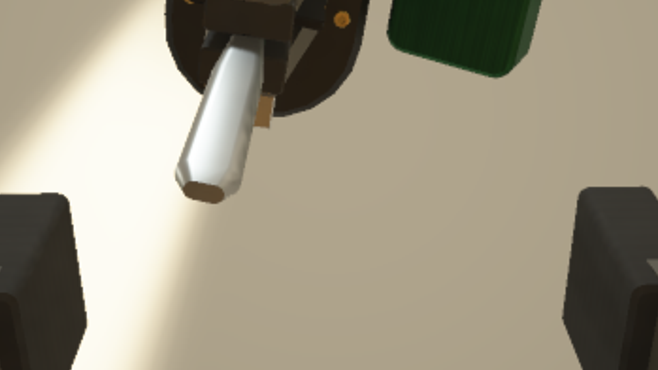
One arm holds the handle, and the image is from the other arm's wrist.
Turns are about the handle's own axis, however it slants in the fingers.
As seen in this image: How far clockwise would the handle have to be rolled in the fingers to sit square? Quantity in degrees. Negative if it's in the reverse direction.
-4
